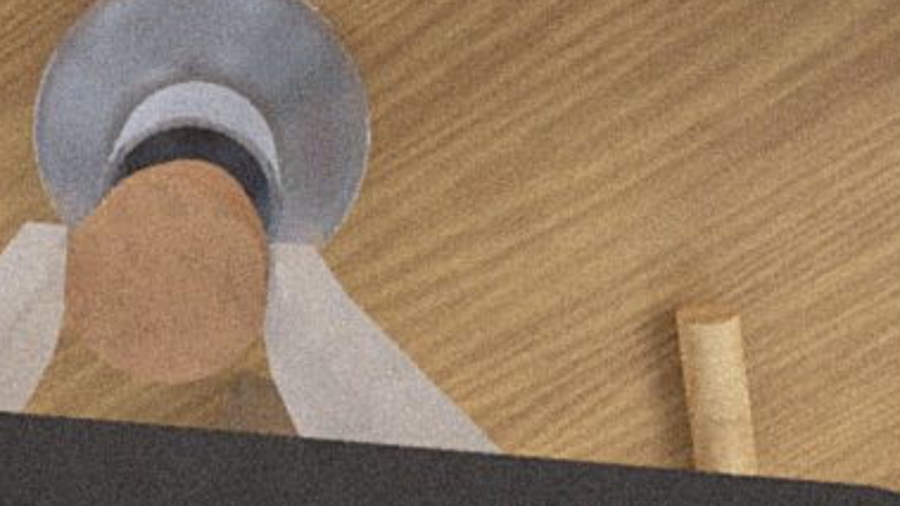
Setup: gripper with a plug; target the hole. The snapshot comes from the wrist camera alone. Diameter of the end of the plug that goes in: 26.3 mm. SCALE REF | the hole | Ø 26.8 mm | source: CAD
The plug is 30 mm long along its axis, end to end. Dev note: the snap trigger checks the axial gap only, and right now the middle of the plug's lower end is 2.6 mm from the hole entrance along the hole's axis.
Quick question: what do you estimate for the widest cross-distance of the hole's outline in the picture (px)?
165
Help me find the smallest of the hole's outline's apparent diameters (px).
157
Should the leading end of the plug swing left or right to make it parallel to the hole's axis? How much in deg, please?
4 degrees left
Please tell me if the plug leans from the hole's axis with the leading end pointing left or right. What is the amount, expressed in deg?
4 degrees right
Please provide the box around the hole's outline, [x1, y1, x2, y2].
[107, 126, 272, 284]
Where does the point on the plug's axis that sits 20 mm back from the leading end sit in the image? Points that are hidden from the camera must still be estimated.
(173, 261)
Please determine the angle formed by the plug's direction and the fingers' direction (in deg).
7
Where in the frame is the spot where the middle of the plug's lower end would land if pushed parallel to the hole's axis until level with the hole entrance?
(190, 216)
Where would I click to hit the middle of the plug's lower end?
(189, 221)
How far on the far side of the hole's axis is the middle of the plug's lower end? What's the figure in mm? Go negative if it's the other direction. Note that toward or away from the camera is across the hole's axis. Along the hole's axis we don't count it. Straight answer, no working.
2
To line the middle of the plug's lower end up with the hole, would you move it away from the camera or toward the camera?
toward
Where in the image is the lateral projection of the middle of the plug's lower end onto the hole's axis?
(189, 211)
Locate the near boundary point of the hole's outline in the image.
(200, 126)
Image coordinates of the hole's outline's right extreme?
(271, 218)
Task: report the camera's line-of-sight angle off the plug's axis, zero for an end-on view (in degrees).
18
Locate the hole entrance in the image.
(189, 206)
